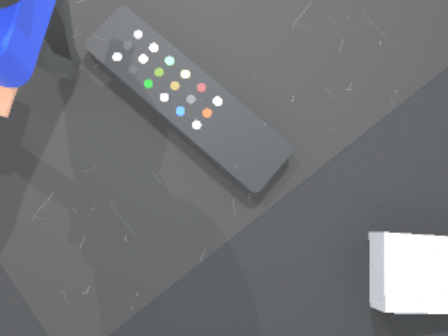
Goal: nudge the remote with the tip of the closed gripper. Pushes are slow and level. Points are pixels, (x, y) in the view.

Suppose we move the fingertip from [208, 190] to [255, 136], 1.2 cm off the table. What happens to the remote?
It slides, and turns counterclockwise by about 25° (seen from above).
